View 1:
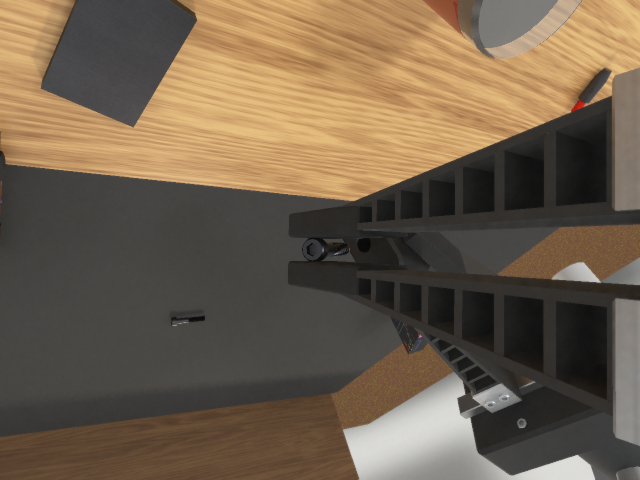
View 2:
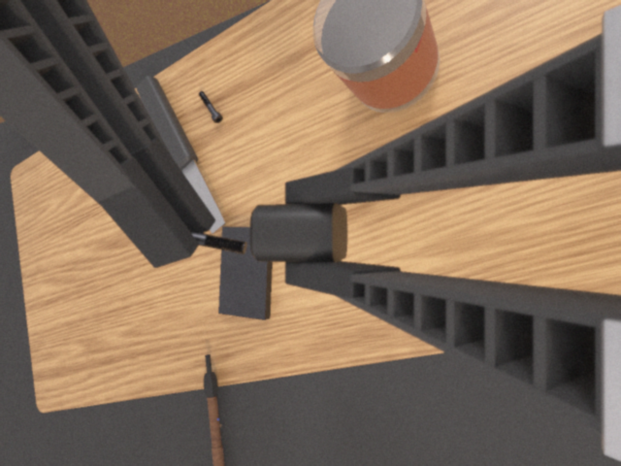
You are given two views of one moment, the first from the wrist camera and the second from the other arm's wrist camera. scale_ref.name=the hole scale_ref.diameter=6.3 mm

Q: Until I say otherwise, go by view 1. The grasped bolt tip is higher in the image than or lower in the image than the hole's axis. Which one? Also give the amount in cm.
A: lower, 0.2 cm
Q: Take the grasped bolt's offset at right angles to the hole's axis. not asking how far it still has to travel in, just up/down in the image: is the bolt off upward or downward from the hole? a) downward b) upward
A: a
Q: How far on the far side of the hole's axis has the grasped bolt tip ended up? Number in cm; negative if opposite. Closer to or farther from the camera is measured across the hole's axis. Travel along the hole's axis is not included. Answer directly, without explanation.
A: 0.3
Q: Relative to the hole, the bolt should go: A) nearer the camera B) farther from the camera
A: A
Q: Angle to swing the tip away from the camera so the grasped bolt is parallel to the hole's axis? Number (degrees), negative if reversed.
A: -14.5
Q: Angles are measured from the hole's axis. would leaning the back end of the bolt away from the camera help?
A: yes
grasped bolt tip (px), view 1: (343, 249)
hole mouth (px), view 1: (362, 244)
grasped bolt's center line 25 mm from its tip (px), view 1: (317, 249)
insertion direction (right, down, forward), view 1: [0.62, 0.03, 0.78]
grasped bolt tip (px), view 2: (245, 248)
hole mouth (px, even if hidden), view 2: (268, 238)
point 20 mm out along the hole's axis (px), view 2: (216, 238)
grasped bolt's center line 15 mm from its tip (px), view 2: (205, 240)
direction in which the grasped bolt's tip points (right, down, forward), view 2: [0.98, 0.19, -0.07]
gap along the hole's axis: 0.9 cm
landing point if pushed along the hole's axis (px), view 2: (268, 248)
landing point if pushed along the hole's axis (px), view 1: (356, 249)
